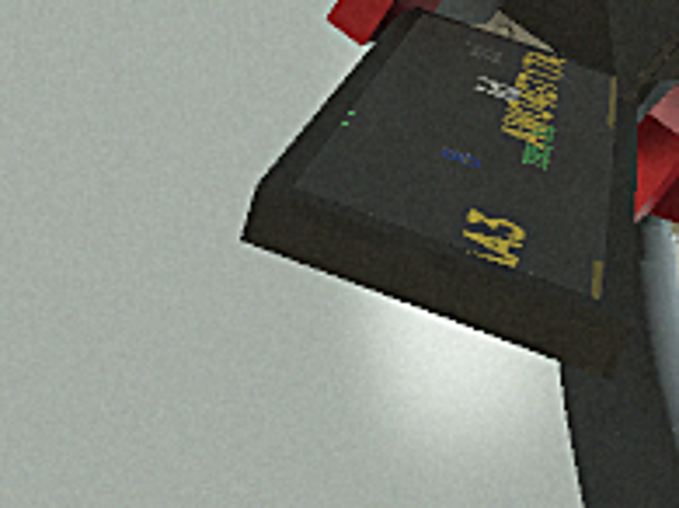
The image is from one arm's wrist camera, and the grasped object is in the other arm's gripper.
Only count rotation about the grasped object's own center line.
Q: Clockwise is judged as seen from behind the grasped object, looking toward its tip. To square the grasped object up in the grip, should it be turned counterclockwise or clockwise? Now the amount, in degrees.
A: Counterclockwise, 16°
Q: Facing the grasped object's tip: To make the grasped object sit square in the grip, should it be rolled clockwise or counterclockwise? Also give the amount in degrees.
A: Clockwise, 16°
